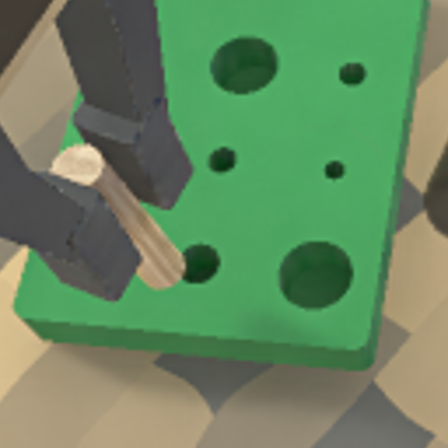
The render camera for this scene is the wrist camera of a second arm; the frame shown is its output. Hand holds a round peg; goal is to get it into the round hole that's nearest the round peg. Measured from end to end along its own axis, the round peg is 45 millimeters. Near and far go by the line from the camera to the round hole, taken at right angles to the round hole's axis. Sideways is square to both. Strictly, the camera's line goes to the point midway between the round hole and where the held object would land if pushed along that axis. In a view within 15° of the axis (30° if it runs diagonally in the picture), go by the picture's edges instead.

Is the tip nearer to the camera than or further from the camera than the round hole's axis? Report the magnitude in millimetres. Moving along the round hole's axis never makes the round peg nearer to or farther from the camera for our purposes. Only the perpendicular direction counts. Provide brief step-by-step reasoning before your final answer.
Tip at (163, 268), round hole at (198, 263)
Gap along the axis ≈ 11.6 mm
Pushed straight in, it lands at (176, 289)
Its miss has a component of 11.7 px nearer to the camera
Scale that way ≈ 4.01 px/mm
Offset = 11.7 / 4.01 = 2.9 mm
Answer: 2.9 mm nearer
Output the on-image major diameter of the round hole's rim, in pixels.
45
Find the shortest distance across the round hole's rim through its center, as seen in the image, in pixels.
39
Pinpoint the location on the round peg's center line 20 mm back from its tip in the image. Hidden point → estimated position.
(128, 227)
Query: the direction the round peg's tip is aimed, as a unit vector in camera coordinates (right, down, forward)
[0.09, 0.44, 0.89]
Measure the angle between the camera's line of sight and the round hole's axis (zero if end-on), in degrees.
28
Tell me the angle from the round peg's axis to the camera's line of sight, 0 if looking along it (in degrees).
31
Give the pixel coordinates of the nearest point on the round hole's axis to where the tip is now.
(185, 242)
